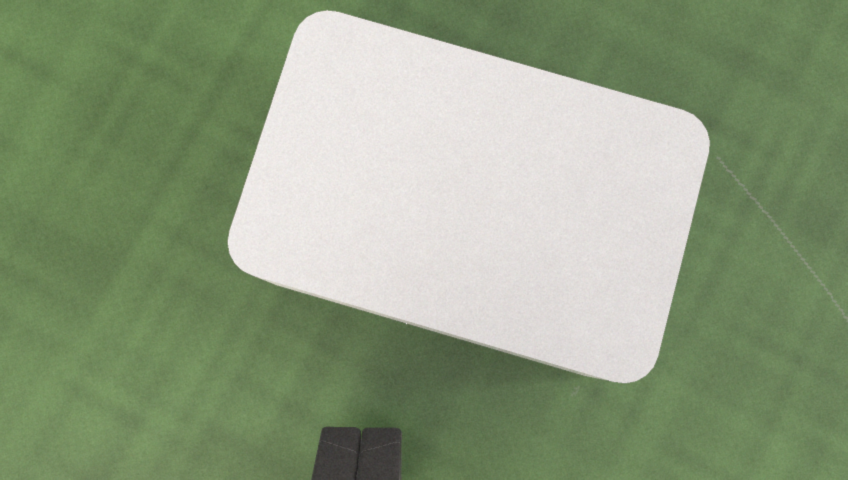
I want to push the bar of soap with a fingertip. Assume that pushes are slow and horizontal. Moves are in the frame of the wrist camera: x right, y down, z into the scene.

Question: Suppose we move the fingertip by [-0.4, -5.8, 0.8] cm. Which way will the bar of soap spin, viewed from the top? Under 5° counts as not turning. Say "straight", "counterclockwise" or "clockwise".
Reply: clockwise
